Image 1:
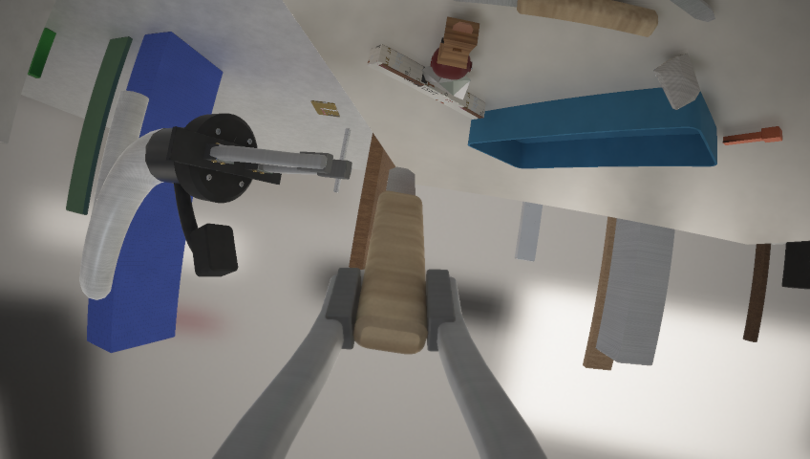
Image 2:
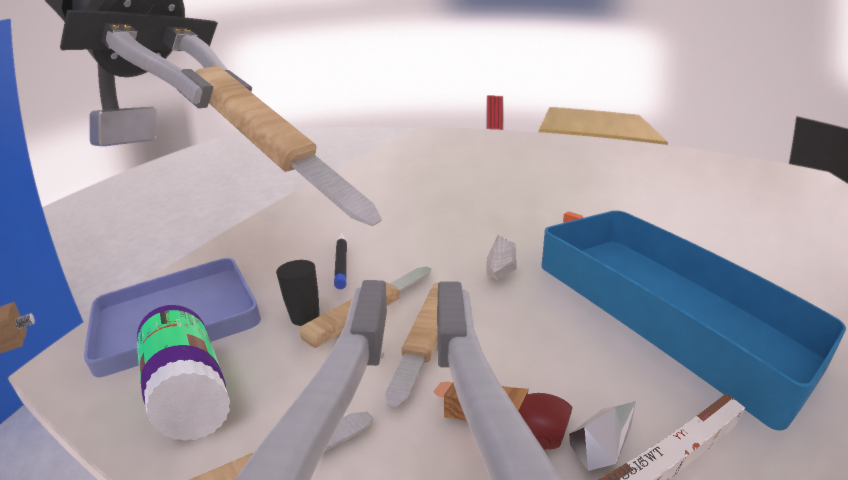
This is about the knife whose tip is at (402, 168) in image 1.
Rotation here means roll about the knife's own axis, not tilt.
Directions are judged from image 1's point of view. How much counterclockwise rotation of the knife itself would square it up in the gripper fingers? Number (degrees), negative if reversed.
9.8
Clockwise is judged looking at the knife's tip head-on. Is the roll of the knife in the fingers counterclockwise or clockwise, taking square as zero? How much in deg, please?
counterclockwise, 9.8°
